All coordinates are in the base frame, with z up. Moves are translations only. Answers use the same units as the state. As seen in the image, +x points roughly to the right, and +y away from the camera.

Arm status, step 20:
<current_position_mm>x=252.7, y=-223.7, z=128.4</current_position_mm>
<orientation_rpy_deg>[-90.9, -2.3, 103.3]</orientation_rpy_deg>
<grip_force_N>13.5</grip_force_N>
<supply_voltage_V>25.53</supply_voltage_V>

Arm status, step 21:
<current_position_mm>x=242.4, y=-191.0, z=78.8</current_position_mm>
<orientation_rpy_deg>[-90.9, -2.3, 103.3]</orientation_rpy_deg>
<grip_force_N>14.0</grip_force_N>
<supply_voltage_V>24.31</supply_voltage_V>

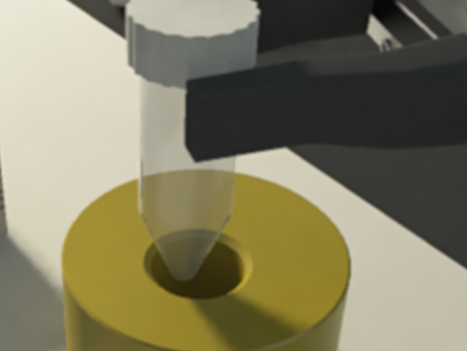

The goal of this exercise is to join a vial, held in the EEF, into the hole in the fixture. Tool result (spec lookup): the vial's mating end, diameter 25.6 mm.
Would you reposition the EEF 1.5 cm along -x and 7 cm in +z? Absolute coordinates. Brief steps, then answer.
Now at x=242.4, y=-191.0, z=78.8
Move by x=-15.0, y=0.0, z=70.0
x: 242.4 - 15.0 = 227.4
y: -191.0 + 0.0 = -191.0
z: 78.8 + 70.0 = 148.8
Answer: x=227.4, y=-191.0, z=148.8
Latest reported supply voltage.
24.31 V
